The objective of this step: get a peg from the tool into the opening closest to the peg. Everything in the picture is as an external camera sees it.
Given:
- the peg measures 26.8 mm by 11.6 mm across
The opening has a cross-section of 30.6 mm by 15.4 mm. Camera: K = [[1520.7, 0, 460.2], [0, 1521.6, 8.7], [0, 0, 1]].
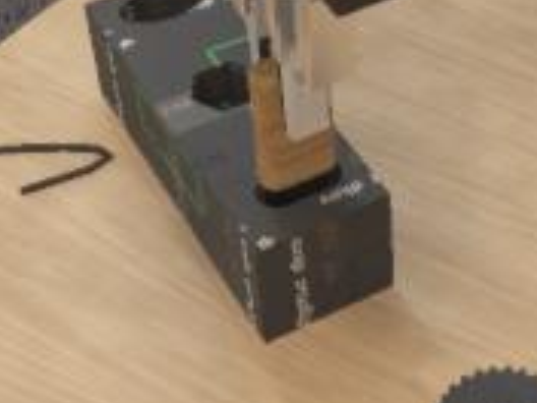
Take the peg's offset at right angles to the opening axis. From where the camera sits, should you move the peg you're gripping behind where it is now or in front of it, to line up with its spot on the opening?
In front
